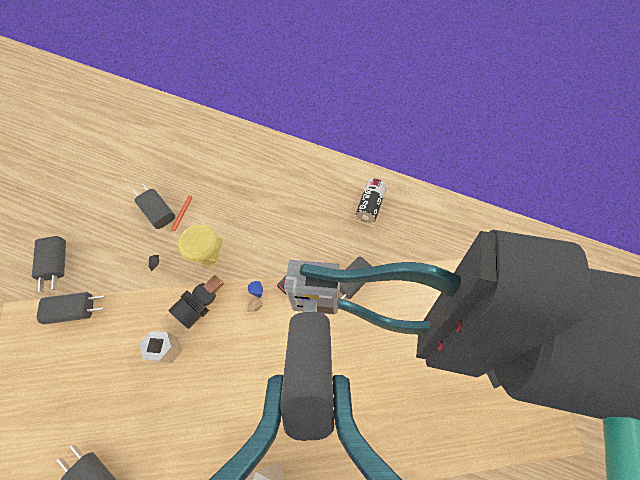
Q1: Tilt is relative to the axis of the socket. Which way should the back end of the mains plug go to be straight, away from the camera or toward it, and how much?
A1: Away from the camera, 31 degrees.
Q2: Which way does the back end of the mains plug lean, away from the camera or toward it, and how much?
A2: Toward the camera, 31 degrees.
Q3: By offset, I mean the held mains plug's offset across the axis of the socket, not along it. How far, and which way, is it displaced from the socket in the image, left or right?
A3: 4.6 mm right
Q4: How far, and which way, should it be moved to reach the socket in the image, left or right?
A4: 4.6 mm left
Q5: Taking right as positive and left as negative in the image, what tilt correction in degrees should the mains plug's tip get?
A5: 4°
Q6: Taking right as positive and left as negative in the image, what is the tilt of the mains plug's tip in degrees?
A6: -4°
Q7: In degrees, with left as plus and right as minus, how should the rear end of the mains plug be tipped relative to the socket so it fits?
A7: +4°
